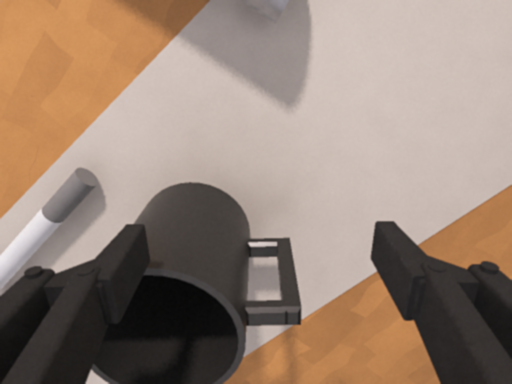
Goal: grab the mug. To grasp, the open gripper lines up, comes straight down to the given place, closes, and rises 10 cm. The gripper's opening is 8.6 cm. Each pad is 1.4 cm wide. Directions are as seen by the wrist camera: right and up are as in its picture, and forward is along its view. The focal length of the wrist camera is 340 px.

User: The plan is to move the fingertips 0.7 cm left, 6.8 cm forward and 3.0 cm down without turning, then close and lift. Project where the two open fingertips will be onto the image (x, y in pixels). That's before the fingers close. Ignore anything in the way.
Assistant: [172, 277] and [319, 275]

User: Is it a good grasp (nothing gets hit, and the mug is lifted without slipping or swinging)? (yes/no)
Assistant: yes

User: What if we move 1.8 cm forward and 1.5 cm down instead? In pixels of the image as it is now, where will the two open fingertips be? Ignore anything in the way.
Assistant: [160, 270] and [358, 268]

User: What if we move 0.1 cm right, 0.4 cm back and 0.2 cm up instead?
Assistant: [147, 238] and [379, 235]
